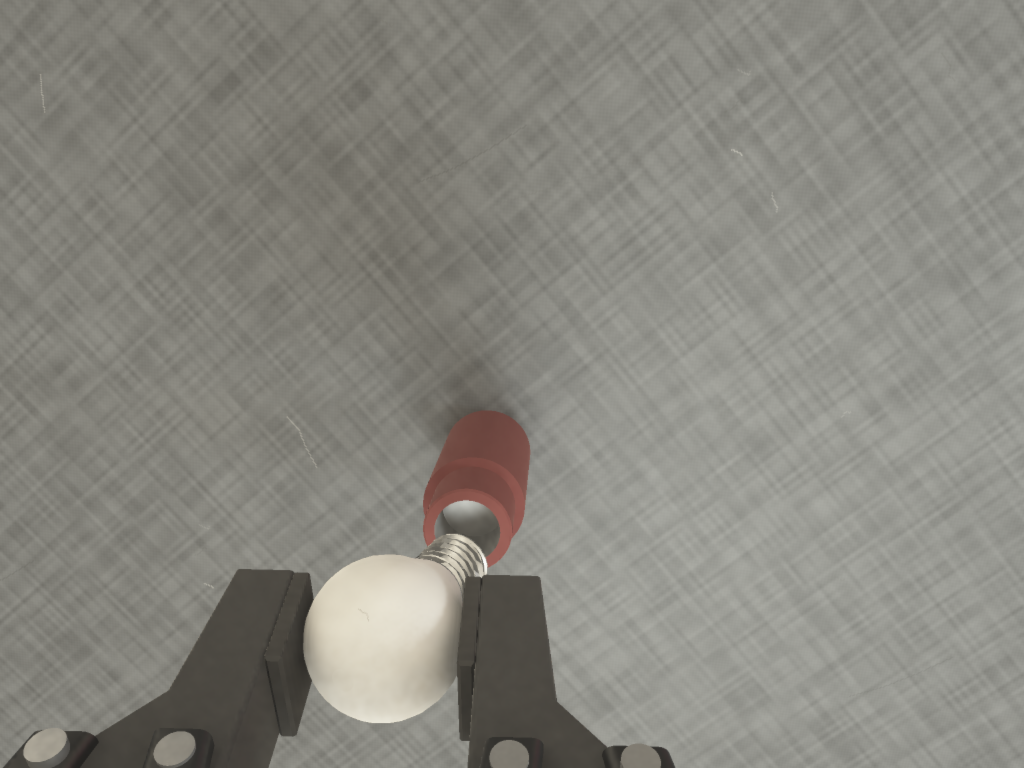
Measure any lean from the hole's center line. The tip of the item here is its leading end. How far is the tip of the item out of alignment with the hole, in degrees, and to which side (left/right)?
17 degrees, right
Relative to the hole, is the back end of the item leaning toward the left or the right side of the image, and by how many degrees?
Toward the left side, 17 degrees
